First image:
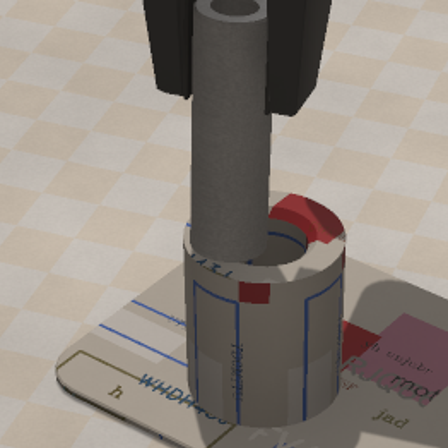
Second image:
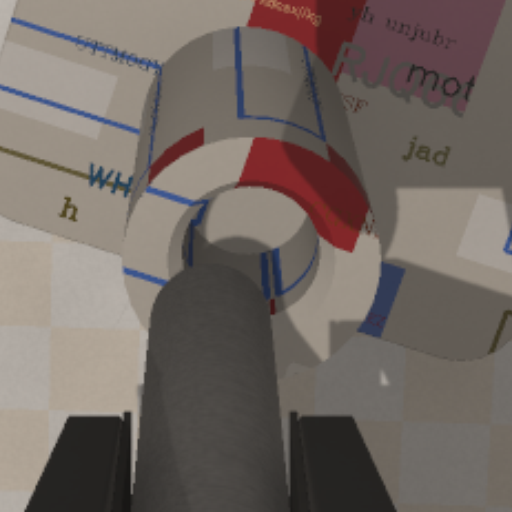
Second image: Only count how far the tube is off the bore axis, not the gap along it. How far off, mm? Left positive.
5.1 mm

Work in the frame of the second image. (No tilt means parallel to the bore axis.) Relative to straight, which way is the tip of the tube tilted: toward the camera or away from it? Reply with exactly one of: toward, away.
away

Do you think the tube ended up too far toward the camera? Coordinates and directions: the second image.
No

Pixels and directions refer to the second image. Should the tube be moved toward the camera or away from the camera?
toward the camera

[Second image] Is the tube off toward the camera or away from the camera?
away from the camera
